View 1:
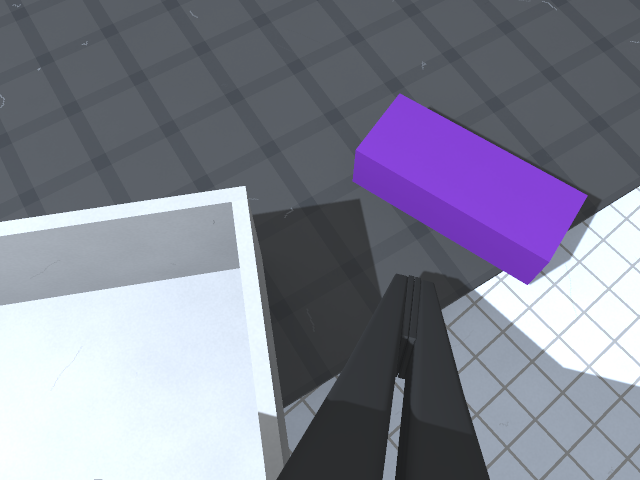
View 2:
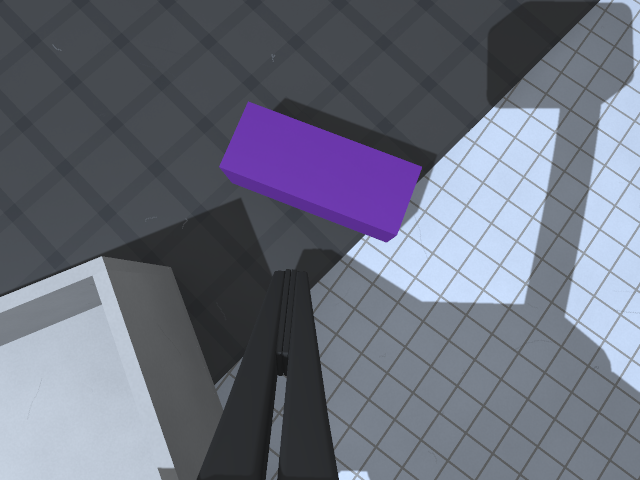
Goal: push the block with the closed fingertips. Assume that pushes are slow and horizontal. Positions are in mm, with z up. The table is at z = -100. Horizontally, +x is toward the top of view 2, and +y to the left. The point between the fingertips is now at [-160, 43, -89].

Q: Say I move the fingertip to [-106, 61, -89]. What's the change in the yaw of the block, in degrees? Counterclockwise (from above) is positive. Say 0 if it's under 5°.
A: -25
